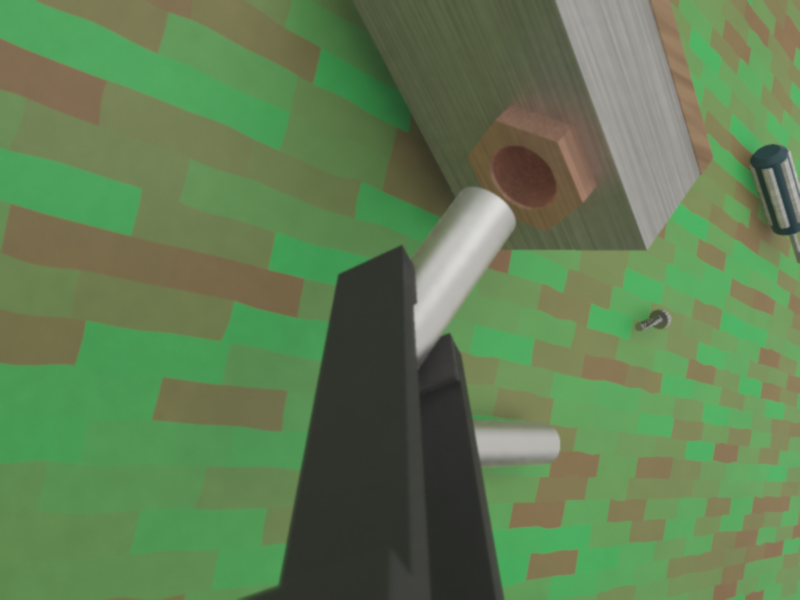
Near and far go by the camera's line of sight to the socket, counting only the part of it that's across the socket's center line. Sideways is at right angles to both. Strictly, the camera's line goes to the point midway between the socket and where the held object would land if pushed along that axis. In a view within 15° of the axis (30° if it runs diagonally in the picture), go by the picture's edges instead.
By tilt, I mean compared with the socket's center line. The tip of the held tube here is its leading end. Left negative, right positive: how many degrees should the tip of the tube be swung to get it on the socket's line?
6°

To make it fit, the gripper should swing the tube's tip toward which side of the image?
Right

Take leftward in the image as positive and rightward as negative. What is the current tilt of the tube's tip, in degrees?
6°

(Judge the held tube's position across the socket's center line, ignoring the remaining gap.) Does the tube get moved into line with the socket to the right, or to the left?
right

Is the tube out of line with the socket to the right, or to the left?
left

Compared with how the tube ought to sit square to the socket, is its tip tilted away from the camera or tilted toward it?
Toward it

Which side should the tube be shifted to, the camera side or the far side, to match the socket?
The camera side, 1.7 mm.

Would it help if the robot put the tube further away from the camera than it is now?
No
